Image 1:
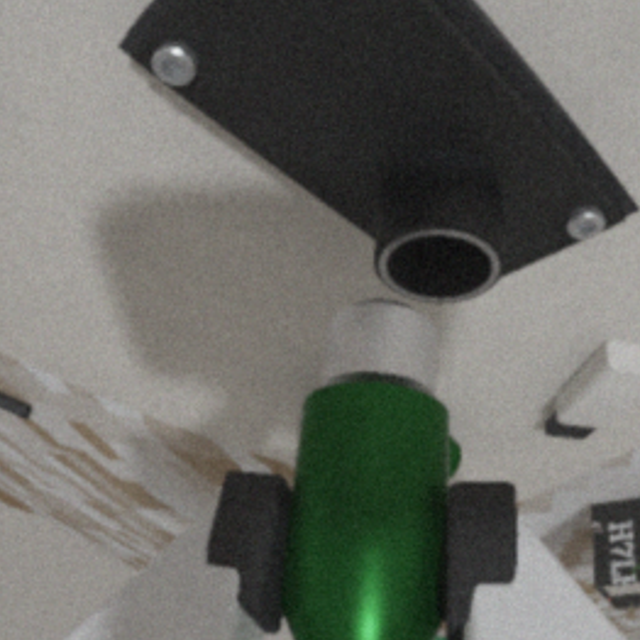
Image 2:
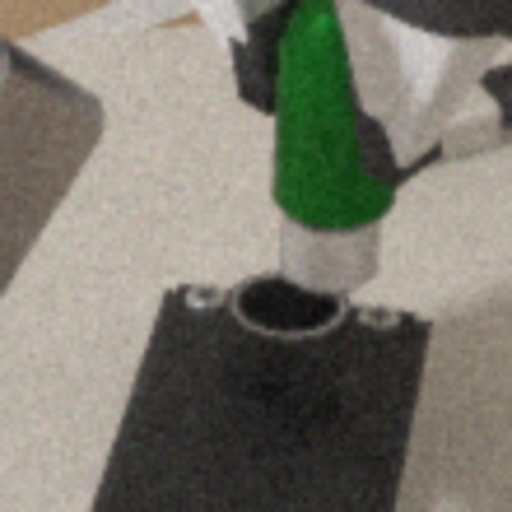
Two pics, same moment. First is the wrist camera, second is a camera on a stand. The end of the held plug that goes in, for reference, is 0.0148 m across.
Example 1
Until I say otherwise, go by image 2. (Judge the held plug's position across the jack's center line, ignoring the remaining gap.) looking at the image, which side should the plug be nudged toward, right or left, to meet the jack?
left
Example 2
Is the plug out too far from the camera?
No
